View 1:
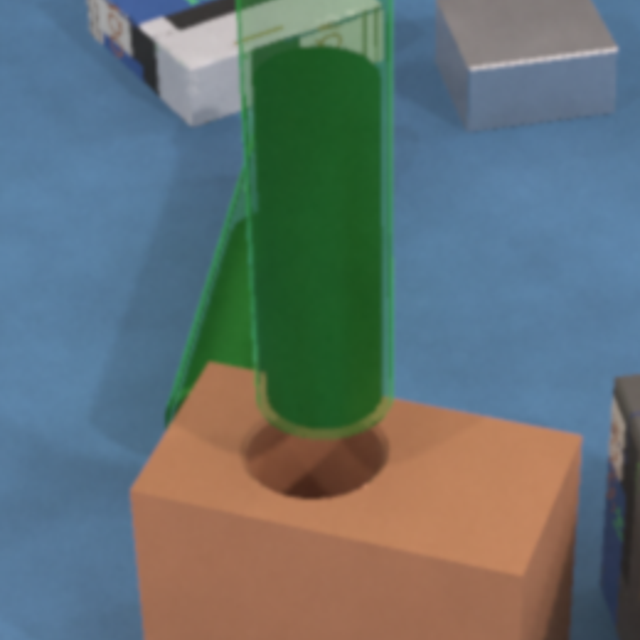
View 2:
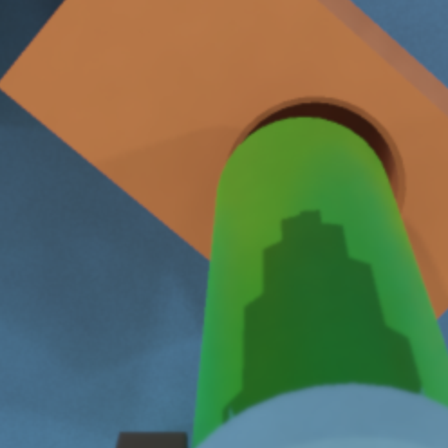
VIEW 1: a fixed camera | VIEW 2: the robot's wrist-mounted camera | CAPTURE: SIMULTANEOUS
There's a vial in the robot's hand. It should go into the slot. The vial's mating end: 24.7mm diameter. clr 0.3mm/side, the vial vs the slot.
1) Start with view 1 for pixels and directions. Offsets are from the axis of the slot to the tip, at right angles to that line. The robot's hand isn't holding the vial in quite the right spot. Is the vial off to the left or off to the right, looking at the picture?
It's off to the right.

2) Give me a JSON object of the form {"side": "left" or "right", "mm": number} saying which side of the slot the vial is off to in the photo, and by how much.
{"side": "right", "mm": 2.1}
